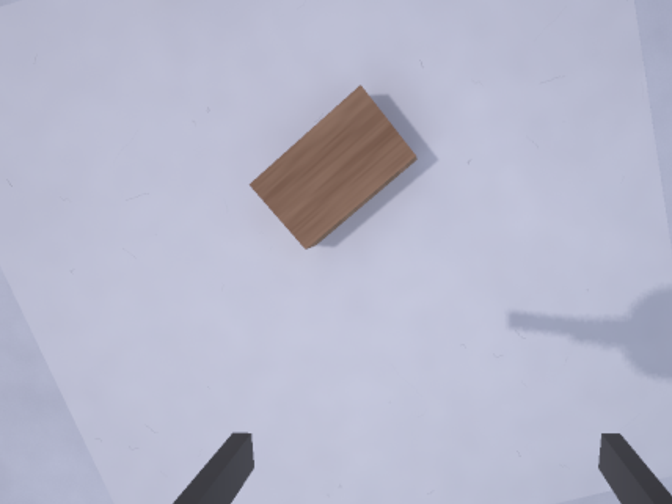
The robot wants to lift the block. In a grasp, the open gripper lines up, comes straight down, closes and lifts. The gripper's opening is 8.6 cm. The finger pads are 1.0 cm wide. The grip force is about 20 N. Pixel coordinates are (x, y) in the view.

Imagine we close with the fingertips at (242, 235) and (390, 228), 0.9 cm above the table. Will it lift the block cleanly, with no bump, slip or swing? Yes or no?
No
